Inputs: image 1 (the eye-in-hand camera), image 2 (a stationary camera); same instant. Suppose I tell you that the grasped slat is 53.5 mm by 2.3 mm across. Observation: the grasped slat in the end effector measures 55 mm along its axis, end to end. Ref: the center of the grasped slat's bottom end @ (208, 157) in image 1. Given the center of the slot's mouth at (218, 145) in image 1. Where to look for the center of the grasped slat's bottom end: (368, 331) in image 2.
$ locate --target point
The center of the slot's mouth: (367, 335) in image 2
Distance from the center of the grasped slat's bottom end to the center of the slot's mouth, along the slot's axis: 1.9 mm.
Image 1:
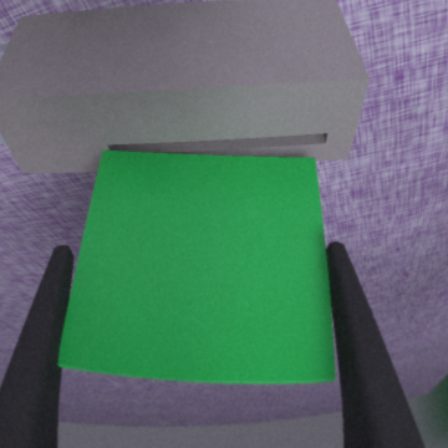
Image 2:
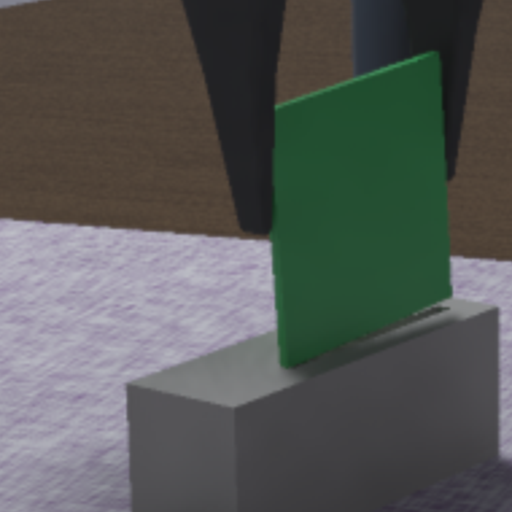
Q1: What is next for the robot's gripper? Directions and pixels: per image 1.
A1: Tilt the grasped slat's tail end 4° right, pivoting on its leading end. Roll it 3° counterclockwise, as seen from its tail end. Move the grasped slat 2.5 mm right and 2.2 mm closer to the camera. Then slide it straight in.
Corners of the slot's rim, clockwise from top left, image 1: (107, 144), (327, 133), (325, 143), (110, 154)
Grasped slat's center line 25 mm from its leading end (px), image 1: (203, 246)
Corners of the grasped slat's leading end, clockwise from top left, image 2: (280, 367), (444, 295), (452, 297), (288, 369)
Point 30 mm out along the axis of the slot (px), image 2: (365, 199)
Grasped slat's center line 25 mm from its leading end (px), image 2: (361, 219)
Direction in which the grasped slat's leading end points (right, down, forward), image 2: [0.08, 0.94, 0.34]
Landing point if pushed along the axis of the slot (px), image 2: (368, 340)
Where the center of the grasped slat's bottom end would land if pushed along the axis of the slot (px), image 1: (208, 151)
